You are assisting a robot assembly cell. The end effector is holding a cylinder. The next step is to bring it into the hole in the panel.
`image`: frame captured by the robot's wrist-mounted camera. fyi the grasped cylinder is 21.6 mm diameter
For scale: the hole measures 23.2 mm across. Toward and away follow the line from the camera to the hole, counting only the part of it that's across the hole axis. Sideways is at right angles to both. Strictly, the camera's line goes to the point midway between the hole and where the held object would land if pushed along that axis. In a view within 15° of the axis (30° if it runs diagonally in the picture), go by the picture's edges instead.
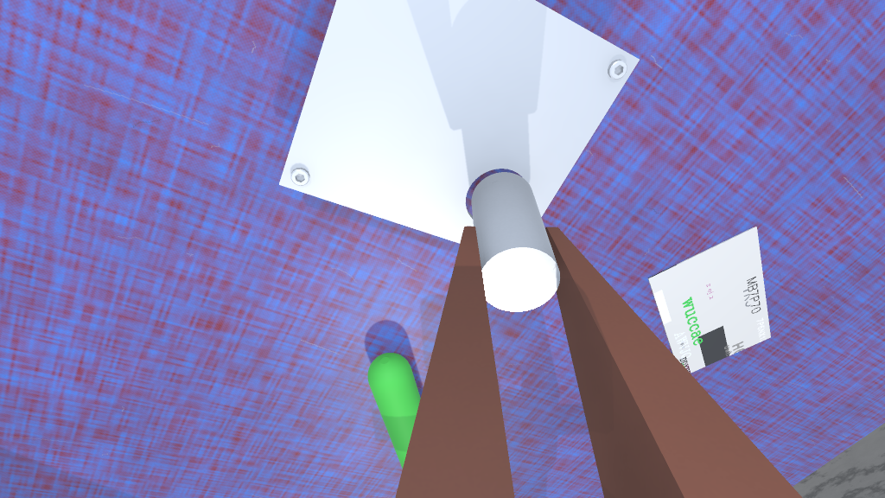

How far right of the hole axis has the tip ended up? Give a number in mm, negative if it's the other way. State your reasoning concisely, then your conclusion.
Tip at x=502, y=200, hole at x=497, y=198
Gap along the axis ≈ 4.0 mm
Pushed straight in, it lands at x=499, y=195
Its miss has a component of 3.4 px right
Scale that way ≈ 2.83 px/mm
Offset = 3.4 / 2.83 = 1.2 mm
=> 1.2
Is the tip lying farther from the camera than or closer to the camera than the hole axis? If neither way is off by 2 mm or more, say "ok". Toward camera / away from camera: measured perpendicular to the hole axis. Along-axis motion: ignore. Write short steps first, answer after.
Tip at x=502, y=200, hole at x=497, y=198
Gap along the axis ≈ 4.0 mm
Pushed straight in, it lands at x=499, y=195
Its miss has a component of 1.8 px closer to the camera
Scale that way ≈ 2.4 px/mm
Offset = 1.8 / 2.4 = 0.8 mm
=> ok
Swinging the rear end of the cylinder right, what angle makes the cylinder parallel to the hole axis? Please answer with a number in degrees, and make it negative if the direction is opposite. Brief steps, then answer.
Tip at x=502, y=200
30 mm back along its center line: x=512, y=247
If it were straight, that would be at x=528, y=246
The difference has a component of 14.6 px left
At about 3.41 px/mm, that's 14.6 / 3.41 = 4.3 mm
Its rear end leans asin(4.3 / 30) = 8° that way, so its tip points right
=> 8
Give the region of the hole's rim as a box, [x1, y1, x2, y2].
[465, 168, 528, 226]
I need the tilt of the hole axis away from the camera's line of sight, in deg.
31
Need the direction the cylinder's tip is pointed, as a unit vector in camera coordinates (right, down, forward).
[0.01, -0.55, 0.83]
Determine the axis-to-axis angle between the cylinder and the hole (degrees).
9
